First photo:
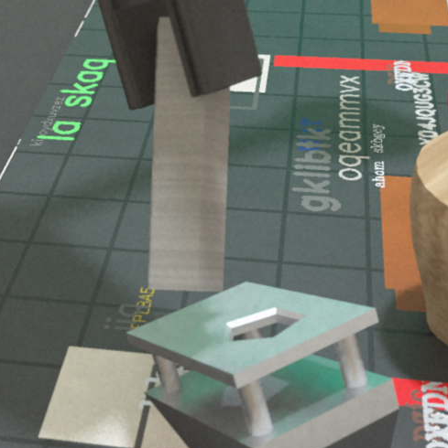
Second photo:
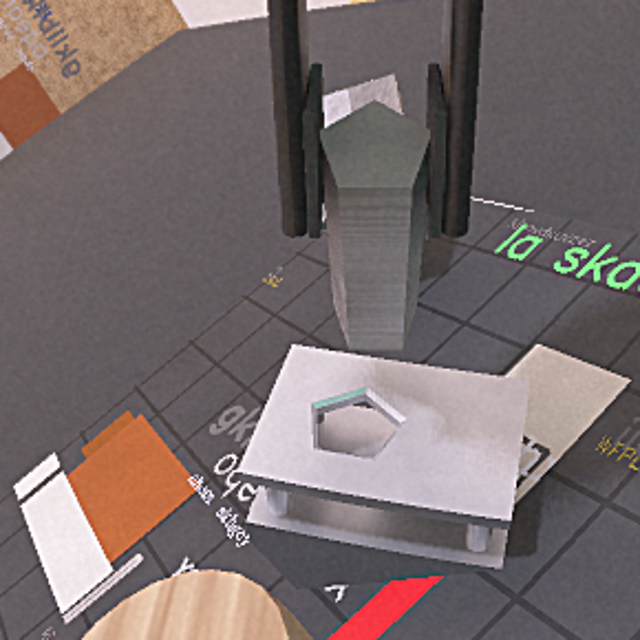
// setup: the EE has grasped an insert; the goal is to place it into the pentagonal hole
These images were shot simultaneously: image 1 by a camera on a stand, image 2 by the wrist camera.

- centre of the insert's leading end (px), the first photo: (181, 289)
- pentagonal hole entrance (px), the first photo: (260, 324)
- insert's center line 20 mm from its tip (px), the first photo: (185, 196)
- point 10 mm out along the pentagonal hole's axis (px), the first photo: (249, 283)
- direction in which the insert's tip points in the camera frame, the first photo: [-0.04, 1.00, 0.00]
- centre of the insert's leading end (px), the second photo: (375, 317)
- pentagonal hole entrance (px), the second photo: (354, 422)
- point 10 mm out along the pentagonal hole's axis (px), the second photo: (353, 388)
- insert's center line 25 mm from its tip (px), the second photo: (375, 255)
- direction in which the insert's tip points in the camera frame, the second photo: [0.00, 0.55, 0.83]
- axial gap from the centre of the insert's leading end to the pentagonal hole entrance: 14.5 mm
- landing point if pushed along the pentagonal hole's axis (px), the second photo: (375, 368)
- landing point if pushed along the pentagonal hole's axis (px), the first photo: (199, 351)

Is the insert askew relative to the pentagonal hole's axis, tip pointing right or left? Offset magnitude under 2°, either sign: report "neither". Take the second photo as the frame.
neither

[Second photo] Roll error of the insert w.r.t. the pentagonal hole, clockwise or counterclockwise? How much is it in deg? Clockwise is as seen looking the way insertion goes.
13° counterclockwise

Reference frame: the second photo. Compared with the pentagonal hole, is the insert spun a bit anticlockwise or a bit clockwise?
anticlockwise

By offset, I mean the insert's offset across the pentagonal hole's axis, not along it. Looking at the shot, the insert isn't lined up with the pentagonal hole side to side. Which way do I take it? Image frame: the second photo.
Left

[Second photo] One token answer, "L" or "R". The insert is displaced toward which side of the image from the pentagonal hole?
R

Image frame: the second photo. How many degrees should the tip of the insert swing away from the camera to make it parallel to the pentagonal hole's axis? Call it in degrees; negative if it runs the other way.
-23

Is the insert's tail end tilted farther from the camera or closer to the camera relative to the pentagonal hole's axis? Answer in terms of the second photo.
closer

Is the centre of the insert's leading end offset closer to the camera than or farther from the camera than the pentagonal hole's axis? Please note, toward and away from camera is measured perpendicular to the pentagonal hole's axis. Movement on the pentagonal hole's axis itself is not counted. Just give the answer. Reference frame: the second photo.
farther

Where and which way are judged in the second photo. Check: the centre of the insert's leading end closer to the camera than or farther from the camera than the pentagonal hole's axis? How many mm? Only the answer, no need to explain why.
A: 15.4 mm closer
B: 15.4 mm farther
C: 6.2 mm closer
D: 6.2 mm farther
B

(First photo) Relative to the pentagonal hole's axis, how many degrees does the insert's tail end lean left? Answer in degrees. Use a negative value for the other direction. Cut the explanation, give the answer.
-17

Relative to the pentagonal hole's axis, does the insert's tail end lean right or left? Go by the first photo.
right

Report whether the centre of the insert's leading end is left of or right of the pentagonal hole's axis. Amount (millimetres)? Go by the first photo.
14.6 mm left
